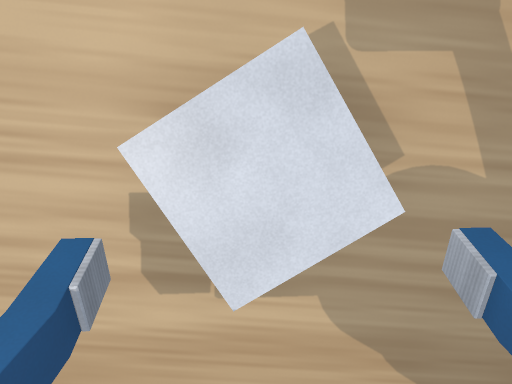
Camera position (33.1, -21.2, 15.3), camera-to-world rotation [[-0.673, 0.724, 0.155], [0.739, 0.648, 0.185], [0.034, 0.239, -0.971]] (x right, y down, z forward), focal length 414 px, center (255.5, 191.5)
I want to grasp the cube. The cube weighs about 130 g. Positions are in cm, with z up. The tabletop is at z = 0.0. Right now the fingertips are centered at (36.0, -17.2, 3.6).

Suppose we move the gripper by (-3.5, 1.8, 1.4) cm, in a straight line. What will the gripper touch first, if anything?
The cube

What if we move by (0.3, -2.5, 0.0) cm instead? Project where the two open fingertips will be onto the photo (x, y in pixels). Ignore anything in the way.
(29, 211) and (382, 203)

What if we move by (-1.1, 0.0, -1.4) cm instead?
(140, 219) and (449, 211)

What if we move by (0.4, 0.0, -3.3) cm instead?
(128, 231) and (396, 224)
